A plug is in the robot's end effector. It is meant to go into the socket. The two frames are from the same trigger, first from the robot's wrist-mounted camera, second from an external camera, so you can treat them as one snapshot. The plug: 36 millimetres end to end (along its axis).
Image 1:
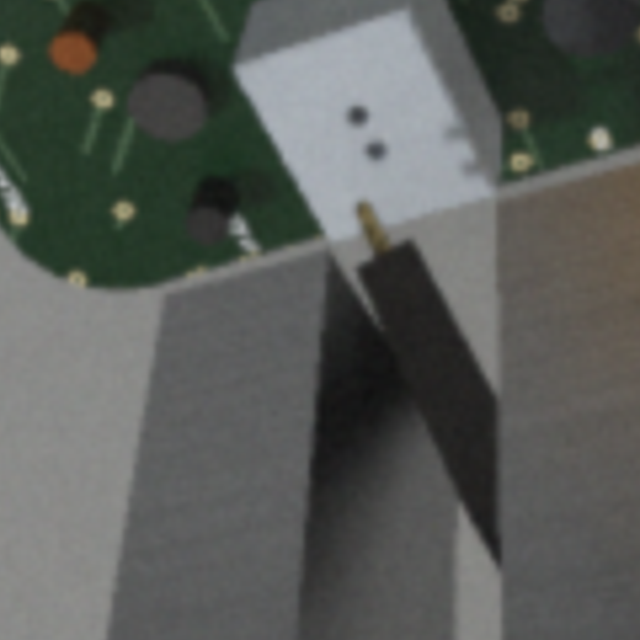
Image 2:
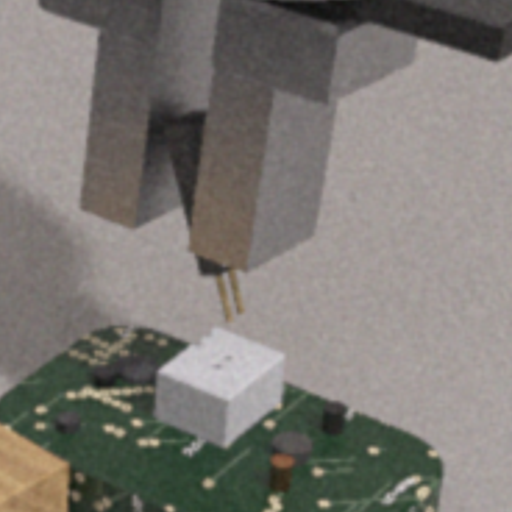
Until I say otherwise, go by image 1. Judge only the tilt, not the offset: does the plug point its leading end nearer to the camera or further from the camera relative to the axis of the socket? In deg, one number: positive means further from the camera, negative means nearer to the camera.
10

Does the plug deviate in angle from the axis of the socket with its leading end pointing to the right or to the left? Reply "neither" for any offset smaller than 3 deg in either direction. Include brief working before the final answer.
Leading end at [371, 226]
30 mm back along its center line: [496, 477]
If it were straight, that would be at [325, 534]
The difference has a component of 158.5 px to the right
At about 16.73 px/mm, that's 158.5 / 16.73 = 9.5 mm
Its rear end leans asin(9.5 / 30) = 18° that way, so its leading end points to the left
So: left

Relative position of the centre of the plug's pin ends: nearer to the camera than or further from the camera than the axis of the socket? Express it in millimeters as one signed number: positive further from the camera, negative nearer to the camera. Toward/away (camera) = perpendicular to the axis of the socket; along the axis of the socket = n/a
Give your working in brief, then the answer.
Image 1: leading end at [371, 226], socket at [367, 134]
Image 2: leading end at [235, 316], socket at [221, 361]
Let g be the gap along the axis, d the offset away from image 1's camera, and s the offset to the right in image 1
s ≈ 1.4 mm
In image 1 it looks 6.7 mm out along the axis: 0.58 g + 0.82 d - 0.01 s = 6.7
In image 2 it looks 7.9 mm out along the axis: 0.84 g + 0.25 d + 0.48 s = 7.9
Solving: g = 7.8 mm, d = 2.7 mm
So: 2.7

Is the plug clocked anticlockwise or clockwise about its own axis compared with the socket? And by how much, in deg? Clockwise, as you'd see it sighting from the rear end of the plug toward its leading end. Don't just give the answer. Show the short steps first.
Across its leading end, its midline runs from [364, 230] to [379, 222]
Matched to the socket, that would run from [364, 230] to [379, 222]
So it's rolled about 0°
So: 0 deg

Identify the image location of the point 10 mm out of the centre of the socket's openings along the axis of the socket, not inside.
[354, 213]

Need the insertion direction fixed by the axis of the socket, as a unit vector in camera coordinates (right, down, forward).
[0.06, -0.64, 0.77]

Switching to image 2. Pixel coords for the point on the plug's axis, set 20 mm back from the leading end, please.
[209, 208]

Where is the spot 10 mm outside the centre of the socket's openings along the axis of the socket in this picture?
[225, 312]

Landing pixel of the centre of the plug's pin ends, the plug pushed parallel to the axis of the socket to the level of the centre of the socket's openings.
[232, 354]

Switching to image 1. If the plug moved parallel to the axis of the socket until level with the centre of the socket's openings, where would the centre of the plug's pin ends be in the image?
[381, 165]

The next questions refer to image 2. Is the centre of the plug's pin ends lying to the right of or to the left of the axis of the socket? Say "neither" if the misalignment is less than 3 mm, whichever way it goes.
neither

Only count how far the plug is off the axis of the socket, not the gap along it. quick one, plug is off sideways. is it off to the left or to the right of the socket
to the right
